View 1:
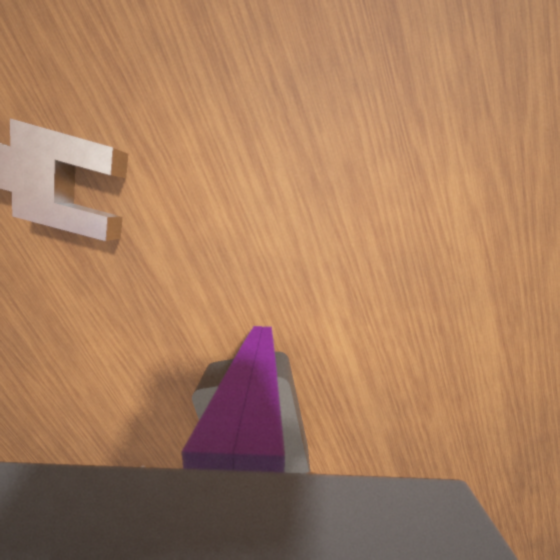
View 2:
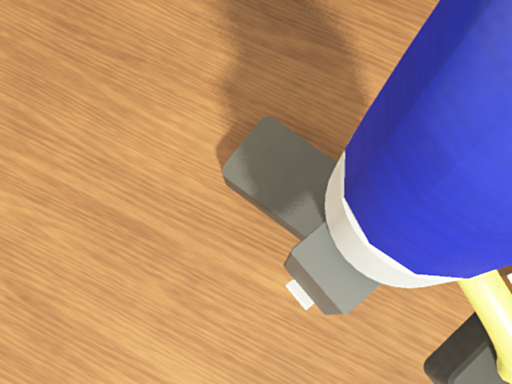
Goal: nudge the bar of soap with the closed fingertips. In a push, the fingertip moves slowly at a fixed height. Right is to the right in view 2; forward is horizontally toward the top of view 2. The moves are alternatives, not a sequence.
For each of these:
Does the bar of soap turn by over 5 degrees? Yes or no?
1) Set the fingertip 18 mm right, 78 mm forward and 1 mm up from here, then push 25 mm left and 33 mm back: Yes
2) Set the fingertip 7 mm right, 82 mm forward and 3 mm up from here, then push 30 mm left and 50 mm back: Yes
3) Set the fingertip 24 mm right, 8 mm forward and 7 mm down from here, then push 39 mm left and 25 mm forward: No
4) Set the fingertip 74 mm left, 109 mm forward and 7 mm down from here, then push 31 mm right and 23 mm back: Yes
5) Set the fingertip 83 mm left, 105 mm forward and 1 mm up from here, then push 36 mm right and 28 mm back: Yes
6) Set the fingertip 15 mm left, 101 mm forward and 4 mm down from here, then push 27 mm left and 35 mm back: Yes
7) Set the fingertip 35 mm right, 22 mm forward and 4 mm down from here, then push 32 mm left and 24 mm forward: Yes
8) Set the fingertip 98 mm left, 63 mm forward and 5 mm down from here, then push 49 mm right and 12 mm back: No
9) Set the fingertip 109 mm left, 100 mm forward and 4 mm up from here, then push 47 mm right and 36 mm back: No
